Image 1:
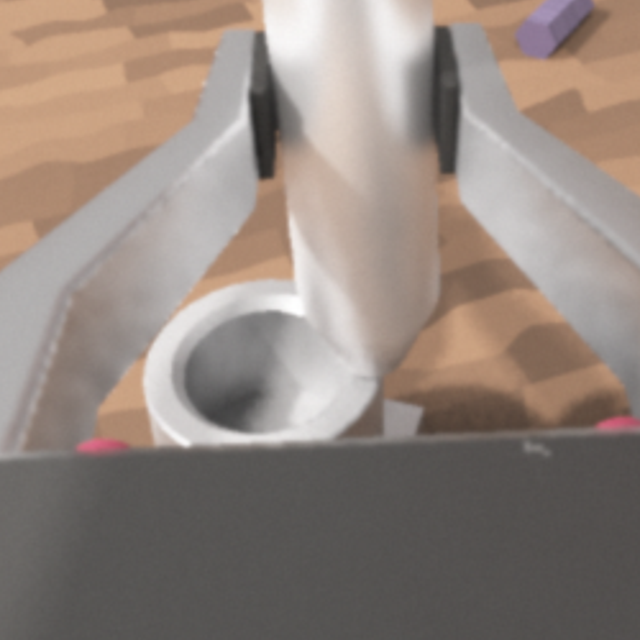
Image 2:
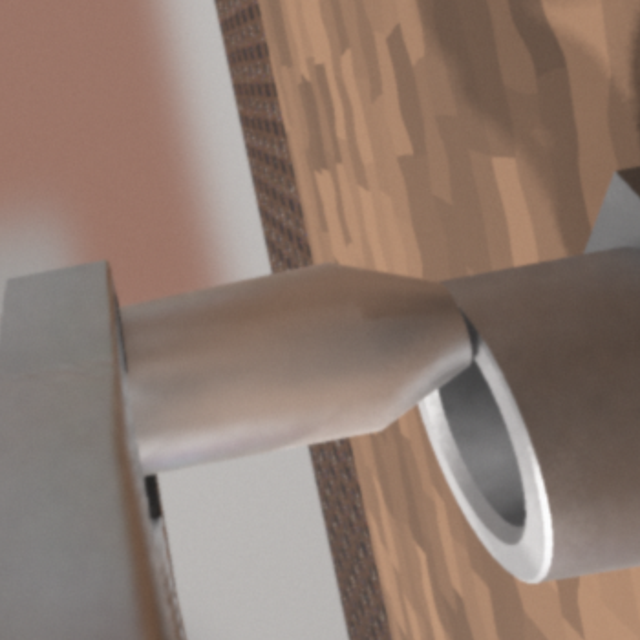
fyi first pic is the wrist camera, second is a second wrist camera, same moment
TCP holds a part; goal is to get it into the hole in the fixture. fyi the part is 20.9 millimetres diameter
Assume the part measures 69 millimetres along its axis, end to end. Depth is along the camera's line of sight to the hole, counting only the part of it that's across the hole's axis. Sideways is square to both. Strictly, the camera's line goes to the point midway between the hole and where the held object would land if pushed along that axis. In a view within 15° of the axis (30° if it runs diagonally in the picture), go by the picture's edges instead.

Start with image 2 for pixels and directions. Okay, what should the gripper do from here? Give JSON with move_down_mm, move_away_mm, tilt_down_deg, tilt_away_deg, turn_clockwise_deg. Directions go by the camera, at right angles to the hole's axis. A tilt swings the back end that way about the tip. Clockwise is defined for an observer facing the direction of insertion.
{"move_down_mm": 12.0, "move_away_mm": 11.8, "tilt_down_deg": -1, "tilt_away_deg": -2, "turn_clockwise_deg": 0}
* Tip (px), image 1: (373, 351)
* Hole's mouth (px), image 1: (264, 360)
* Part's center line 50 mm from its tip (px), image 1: (353, 75)
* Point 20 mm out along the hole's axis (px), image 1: (254, 263)
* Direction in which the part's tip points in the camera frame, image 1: [0.04, 0.84, 0.54]
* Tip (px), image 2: (450, 323)
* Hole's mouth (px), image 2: (463, 423)
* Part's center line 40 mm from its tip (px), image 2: (140, 386)
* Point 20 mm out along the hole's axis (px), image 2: (314, 449)
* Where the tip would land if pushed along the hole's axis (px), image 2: (459, 321)
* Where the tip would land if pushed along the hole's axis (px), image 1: (373, 356)
